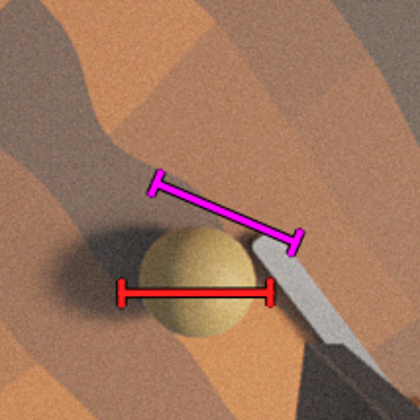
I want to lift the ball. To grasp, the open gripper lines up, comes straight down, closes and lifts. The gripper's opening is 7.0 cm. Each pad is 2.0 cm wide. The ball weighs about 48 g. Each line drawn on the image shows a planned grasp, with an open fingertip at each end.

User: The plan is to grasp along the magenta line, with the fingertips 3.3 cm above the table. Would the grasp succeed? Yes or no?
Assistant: No
